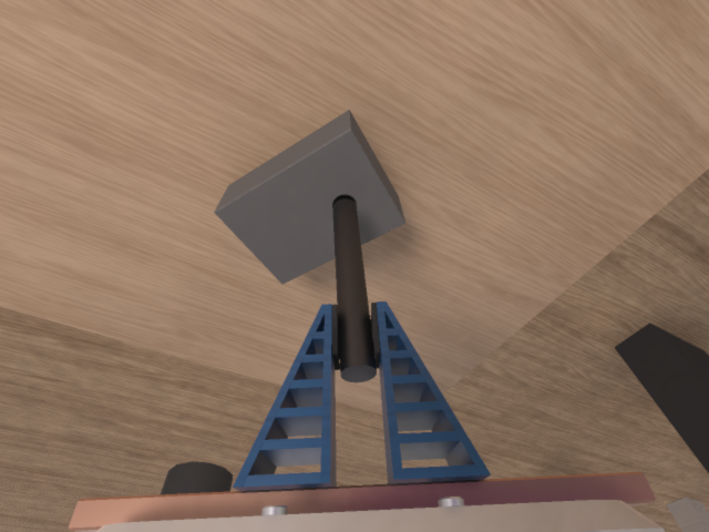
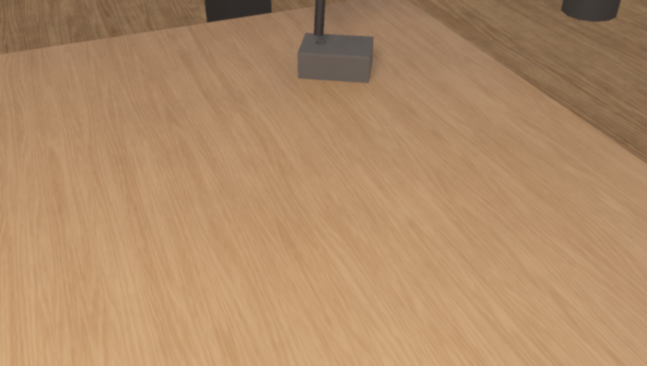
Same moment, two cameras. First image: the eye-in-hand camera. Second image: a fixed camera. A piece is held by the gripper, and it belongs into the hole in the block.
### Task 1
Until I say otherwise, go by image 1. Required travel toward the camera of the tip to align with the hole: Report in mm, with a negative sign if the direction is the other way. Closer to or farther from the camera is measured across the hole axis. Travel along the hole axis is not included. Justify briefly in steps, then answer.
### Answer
Image 1: tip at [344, 208], hole at [344, 205]
Image 2: tip at [318, 34], hole at [320, 42]
Let g be the gap along the axis, d the offset away from image 1's camera, and s the offset to the right in image 1
s ≈ -0.1 mm
In image 1 it looks 1.3 mm out along the axis: 0.48 g + 0.88 d = 1.3
In image 2 it looks 8.1 mm out along the axis: 0.91 g + 0.32 d + 0.25 s = 8.1
Solving: g = 10.4 mm, d = -4.2 mm
So: -4.2
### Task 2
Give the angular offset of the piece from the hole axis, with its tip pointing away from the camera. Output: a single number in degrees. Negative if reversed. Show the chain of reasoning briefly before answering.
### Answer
If it were straight, the piece would be seen about 29° from end-on
It's seen about 37° from end-on
Its tail end leans 37 - 29 = 8° away from the camera, so its tip points toward the camera
So: -8
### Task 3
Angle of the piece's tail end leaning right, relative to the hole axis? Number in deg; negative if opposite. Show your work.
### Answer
Tip at [344, 208]
50 mm back along its center line: [352, 298]
If it were straight, that would be at [346, 283]
The difference has a component of 5.8 px right
At about 3.0 px/mm, that's 5.8 / 3.0 = 1.9 mm
Its tail end leans asin(1.9 / 50) = 2° that way, so its tip points left
So: +2
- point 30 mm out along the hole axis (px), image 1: [345, 242]
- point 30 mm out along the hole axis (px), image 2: [320, 15]
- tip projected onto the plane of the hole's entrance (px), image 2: [318, 43]
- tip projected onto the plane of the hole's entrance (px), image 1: [344, 197]
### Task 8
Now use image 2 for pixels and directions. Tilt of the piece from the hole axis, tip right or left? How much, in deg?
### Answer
left, 3°
